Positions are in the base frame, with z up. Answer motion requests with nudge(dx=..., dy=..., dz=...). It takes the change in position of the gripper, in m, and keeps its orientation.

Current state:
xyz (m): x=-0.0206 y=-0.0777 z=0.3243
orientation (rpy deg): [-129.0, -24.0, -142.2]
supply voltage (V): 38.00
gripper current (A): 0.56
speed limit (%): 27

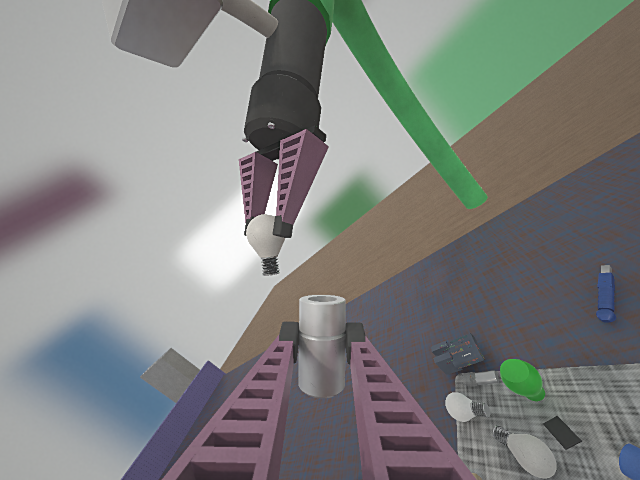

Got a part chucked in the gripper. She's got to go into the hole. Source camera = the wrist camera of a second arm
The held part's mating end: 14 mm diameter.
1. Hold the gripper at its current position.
nudge(dx=0.0000, dy=0.0000, dz=0.0000)
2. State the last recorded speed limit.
27%
